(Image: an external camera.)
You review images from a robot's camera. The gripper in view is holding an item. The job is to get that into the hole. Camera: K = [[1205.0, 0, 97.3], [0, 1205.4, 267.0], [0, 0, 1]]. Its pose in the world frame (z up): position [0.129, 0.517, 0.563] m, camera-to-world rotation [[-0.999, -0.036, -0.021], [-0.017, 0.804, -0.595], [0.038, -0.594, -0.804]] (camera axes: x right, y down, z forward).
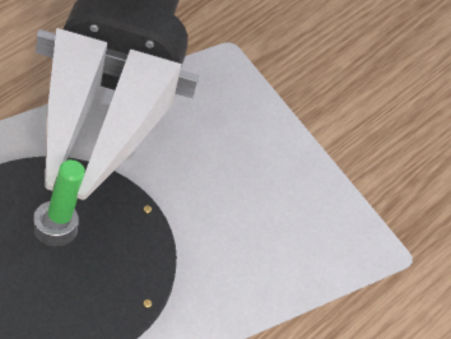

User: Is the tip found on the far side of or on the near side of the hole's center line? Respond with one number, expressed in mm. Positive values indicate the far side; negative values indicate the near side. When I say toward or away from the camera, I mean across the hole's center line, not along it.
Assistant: -5.4
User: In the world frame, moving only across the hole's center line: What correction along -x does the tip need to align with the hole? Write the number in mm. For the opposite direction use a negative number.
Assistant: -2.3
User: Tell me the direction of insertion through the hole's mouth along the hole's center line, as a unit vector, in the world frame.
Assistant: [0.00, 0.00, -1.00]
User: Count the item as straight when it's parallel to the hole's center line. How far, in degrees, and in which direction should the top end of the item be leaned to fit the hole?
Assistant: 8° to the left
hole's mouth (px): (55, 217)
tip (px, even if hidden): (59, 215)
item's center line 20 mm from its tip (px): (65, 194)
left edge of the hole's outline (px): (42, 217)
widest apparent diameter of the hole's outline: 27 px
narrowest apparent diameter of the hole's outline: 21 px
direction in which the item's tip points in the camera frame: [-0.19, 0.54, 0.82]
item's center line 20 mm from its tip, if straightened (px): (60, 192)
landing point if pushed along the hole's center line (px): (59, 224)
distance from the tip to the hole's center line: 5.8 mm
